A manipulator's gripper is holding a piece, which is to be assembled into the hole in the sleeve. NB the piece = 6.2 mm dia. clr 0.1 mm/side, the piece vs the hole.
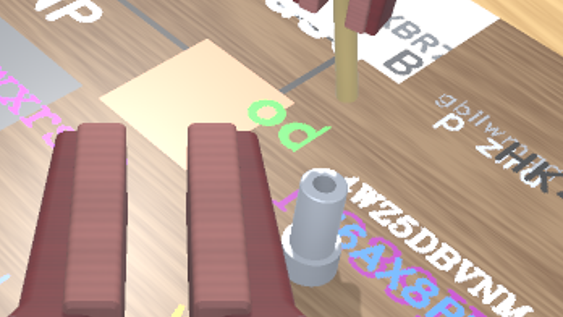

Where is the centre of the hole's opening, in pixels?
[324, 184]
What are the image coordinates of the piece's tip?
[347, 95]
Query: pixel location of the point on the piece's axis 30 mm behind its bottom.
[345, 13]
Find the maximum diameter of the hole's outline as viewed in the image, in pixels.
24 px
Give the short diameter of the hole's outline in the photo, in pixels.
17 px
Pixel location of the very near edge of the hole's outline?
[322, 192]
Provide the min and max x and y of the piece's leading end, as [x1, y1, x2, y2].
[336, 88, 358, 103]
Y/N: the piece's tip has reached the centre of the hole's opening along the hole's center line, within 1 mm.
no
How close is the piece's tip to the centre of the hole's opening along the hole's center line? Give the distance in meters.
0.0096 m
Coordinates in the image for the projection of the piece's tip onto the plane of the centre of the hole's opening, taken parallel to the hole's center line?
[341, 120]
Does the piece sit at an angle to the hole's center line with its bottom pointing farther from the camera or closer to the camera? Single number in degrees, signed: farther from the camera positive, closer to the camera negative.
+3
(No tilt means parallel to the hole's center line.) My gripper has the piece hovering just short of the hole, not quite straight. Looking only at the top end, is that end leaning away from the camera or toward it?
Toward the camera.
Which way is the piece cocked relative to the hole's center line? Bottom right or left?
right
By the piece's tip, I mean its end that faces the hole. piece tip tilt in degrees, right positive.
10
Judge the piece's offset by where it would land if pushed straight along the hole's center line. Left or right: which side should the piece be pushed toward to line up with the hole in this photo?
left
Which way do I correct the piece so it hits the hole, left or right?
left
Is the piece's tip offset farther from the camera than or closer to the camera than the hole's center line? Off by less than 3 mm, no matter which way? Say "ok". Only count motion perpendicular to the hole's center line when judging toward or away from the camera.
farther
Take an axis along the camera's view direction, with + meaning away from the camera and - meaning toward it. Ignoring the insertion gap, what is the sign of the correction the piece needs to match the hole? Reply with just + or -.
-
